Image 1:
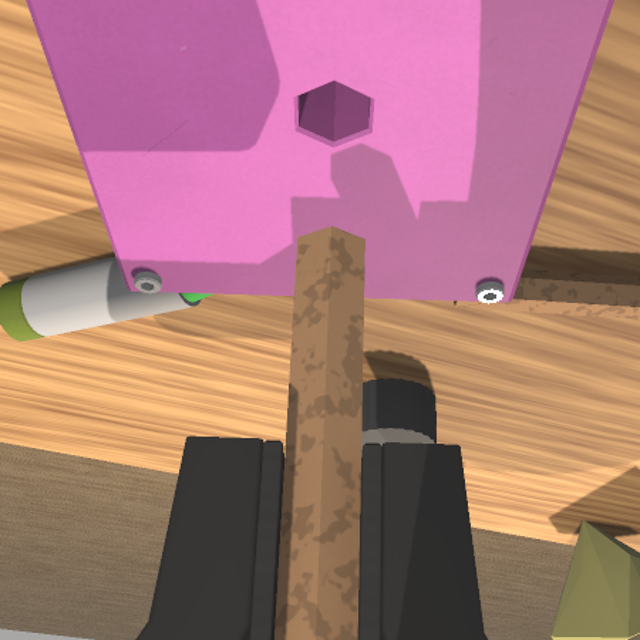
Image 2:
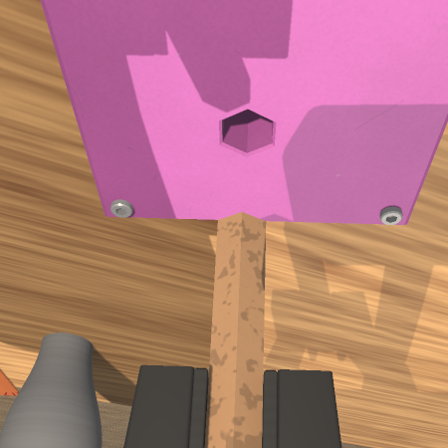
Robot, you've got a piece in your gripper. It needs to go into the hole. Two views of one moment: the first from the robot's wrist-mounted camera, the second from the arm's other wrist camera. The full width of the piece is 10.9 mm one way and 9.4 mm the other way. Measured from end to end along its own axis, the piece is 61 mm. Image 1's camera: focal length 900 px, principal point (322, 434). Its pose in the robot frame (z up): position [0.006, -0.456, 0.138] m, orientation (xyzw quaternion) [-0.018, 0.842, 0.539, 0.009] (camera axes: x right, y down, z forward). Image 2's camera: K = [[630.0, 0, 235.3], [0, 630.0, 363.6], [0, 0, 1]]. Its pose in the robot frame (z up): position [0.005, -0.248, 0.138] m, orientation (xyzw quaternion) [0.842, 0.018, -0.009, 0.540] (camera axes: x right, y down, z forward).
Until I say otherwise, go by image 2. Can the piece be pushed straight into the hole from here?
Yes. It's lined up and straight, so guide it straight in.
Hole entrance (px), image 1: (333, 115)
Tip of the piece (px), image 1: (331, 250)
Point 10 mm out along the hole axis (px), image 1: (331, 166)
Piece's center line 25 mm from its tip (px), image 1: (325, 407)
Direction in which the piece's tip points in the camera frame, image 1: [0.04, -0.91, 0.42]
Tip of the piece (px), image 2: (241, 229)
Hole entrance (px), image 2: (247, 134)
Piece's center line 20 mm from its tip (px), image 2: (238, 316)
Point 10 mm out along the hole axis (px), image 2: (246, 170)
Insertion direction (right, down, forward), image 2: [0.04, -0.91, 0.42]
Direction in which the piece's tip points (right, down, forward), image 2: [0.04, -0.91, 0.42]
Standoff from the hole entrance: 2.52 cm
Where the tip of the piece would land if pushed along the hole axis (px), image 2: (245, 134)
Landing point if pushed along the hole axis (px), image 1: (336, 115)

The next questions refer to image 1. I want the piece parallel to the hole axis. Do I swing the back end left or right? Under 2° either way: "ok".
ok
